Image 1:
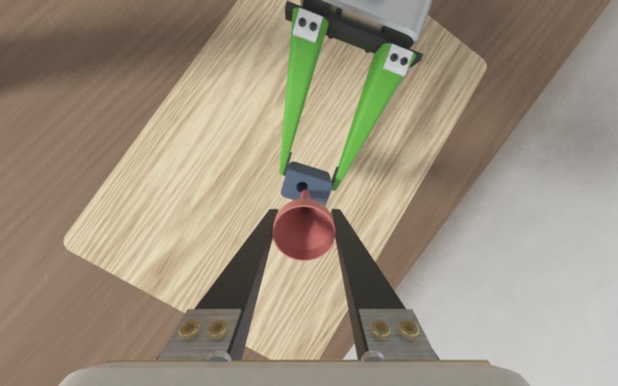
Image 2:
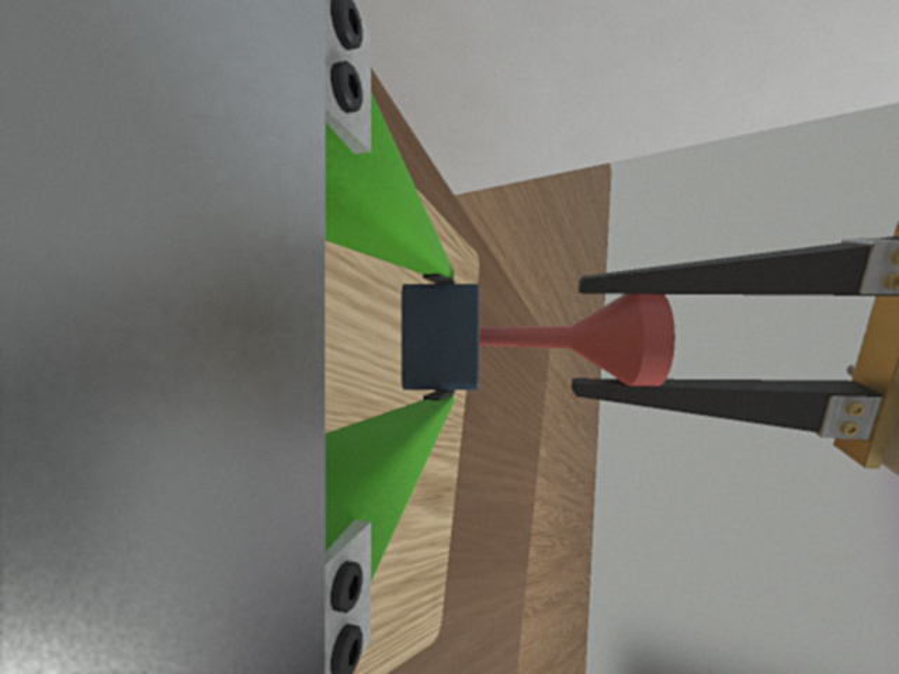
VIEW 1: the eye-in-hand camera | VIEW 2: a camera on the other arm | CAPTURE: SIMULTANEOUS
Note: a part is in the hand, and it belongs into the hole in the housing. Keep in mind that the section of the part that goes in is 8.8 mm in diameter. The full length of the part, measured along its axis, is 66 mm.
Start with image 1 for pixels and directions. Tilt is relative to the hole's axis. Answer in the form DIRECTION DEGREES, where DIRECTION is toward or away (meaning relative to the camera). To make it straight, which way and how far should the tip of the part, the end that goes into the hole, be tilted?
toward 2.6
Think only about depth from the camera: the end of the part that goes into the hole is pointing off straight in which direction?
Away from the camera
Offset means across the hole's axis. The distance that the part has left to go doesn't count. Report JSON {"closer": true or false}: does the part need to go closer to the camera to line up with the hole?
{"closer": true}
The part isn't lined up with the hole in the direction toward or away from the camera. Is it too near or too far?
Too far
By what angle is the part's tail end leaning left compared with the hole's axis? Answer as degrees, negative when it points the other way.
0.0
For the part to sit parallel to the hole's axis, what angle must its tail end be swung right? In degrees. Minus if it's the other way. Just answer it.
0.0
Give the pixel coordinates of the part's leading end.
(305, 194)
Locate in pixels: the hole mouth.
(302, 187)
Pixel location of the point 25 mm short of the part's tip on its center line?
(305, 205)
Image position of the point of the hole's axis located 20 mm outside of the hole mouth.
(301, 197)
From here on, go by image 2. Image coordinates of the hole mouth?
(479, 347)
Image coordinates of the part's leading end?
(479, 336)
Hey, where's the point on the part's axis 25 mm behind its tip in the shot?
(544, 337)
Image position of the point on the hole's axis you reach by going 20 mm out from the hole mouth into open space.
(531, 347)
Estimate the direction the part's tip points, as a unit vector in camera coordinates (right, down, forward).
[-0.99, -0.01, 0.11]
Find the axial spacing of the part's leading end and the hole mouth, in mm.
0.3
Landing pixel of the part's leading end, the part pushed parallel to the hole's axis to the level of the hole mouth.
(479, 336)
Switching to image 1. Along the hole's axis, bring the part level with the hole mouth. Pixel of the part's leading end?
(305, 193)
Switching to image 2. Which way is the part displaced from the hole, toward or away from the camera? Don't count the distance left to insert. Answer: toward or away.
away
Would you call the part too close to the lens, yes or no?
No
